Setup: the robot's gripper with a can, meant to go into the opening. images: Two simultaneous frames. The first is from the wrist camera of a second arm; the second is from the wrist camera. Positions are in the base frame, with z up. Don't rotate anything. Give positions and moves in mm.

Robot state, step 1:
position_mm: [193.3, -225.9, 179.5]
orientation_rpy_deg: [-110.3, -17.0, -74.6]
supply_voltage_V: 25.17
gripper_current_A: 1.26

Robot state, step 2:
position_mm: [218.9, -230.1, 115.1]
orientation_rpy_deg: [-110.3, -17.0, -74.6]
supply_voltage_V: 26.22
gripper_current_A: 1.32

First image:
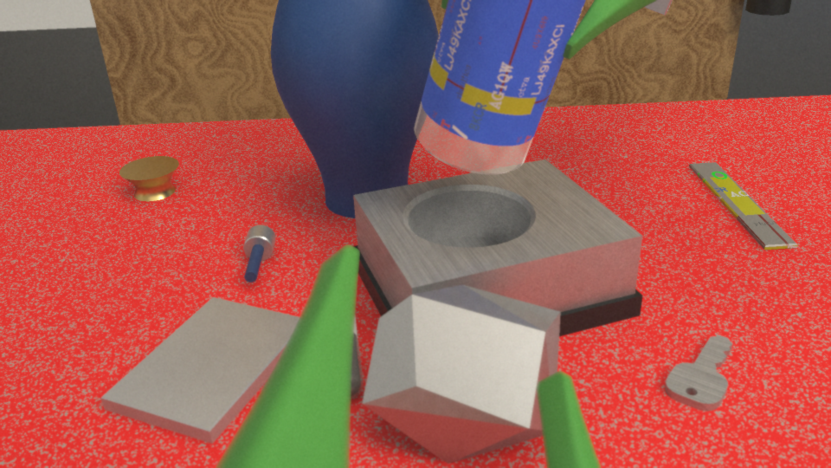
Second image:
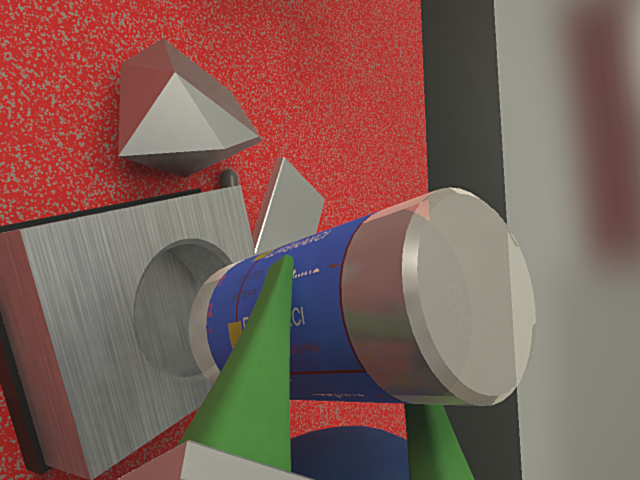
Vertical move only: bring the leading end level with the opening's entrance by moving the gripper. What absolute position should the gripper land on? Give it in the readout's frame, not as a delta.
[218.9, -230.1, 87.1]

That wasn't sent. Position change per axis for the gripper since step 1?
[25.6, -4.2, -64.4]
